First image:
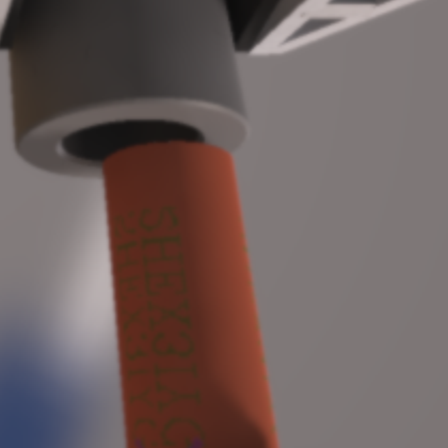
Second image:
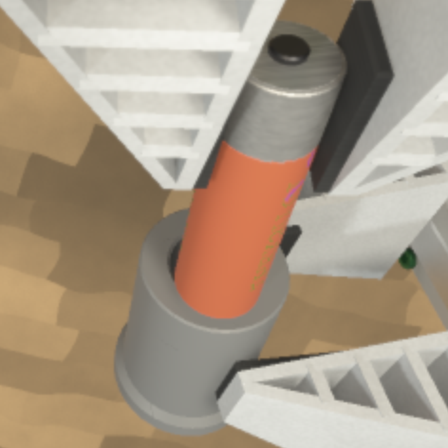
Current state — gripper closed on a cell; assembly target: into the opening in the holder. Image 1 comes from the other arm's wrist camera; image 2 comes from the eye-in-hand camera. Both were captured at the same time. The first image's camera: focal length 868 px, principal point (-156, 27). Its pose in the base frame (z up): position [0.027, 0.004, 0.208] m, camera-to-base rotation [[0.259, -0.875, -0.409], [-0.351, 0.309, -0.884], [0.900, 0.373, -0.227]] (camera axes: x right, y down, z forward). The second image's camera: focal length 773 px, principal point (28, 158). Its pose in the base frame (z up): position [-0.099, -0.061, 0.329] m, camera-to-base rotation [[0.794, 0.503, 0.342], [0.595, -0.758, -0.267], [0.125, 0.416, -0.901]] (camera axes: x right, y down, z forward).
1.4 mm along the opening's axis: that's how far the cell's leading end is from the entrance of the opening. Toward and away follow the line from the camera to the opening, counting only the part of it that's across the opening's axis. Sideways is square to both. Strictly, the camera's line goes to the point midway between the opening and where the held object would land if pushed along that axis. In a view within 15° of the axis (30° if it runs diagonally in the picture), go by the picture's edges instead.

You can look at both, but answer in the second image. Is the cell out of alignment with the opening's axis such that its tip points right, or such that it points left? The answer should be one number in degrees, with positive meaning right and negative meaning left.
+1

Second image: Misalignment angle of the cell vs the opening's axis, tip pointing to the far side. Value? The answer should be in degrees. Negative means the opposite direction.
-1

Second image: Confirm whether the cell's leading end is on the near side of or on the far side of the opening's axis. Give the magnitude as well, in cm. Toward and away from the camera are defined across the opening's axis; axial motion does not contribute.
0.4 cm to the near side

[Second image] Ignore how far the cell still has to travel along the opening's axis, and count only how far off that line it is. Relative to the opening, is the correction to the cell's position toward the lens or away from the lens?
Away from the lens
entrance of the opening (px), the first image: (128, 145)
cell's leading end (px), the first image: (165, 160)
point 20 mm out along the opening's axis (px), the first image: (152, 325)
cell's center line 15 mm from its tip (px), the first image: (181, 293)
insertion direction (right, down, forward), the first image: [0.03, -0.89, 0.46]
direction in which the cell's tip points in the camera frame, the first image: [0.06, -0.88, 0.47]
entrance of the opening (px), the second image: (214, 264)
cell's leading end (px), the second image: (216, 282)
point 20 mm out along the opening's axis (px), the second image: (236, 193)
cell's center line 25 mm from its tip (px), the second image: (246, 187)
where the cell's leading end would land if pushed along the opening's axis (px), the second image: (215, 287)
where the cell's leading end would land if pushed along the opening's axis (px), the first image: (164, 149)

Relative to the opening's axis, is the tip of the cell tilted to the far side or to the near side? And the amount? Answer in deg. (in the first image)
1° to the far side

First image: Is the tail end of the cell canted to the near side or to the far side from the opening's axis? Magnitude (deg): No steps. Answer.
1° to the near side
